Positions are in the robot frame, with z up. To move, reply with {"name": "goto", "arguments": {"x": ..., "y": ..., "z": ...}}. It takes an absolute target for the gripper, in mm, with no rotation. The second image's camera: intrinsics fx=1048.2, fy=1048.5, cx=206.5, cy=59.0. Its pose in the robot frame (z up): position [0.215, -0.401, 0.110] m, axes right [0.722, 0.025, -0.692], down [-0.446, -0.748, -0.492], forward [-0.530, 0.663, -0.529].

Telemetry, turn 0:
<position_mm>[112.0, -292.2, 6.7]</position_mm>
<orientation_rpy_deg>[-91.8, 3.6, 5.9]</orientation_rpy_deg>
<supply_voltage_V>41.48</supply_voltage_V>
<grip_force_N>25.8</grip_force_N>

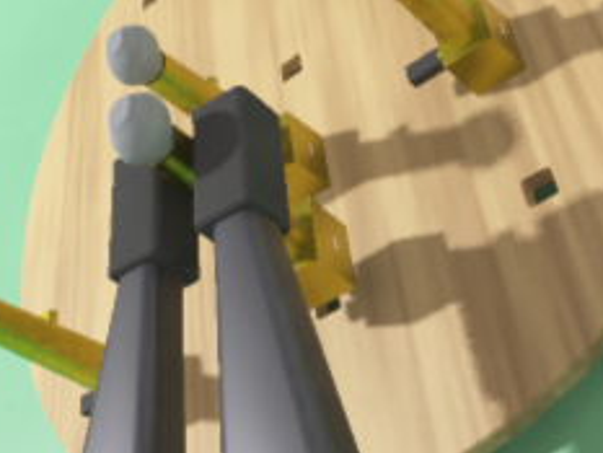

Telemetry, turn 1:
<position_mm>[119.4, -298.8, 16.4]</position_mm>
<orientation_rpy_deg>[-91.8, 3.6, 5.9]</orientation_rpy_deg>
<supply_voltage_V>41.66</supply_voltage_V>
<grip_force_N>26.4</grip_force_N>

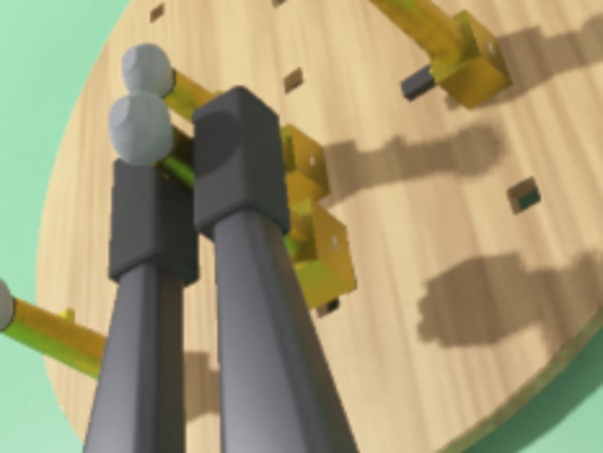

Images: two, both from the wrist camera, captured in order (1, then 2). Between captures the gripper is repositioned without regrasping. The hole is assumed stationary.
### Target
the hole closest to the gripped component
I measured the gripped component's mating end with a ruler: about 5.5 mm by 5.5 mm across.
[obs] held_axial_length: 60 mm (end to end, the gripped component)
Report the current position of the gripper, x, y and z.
[119.4, -298.8, 16.4]

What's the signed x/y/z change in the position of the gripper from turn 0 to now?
[7.4, -6.6, 9.7]

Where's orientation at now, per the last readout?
[-91.8, 3.6, 5.9]

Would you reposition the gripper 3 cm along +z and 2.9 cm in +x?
{"name": "goto", "arguments": {"x": 148.4, "y": -298.8, "z": 46.4}}
